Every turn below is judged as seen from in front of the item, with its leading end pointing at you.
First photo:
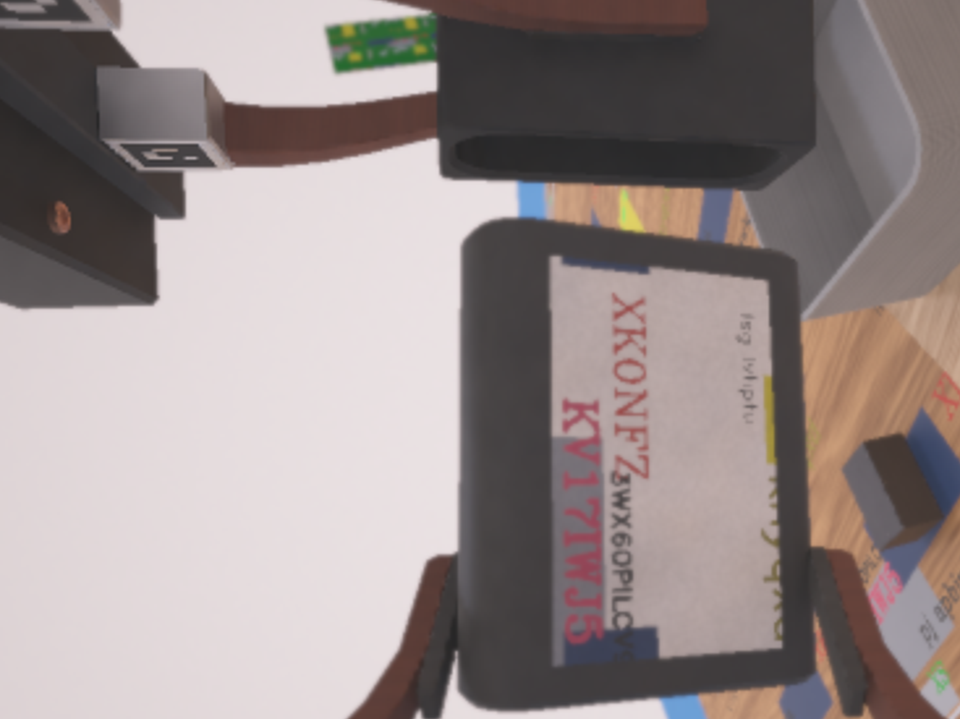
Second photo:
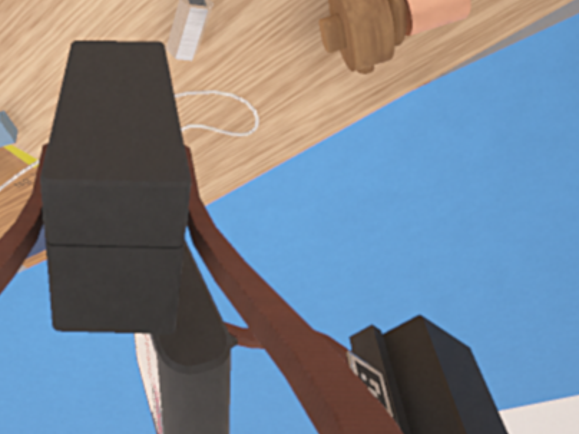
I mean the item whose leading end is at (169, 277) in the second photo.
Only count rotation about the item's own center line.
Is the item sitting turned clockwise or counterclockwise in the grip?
counterclockwise

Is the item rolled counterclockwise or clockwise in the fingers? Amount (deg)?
25° counterclockwise
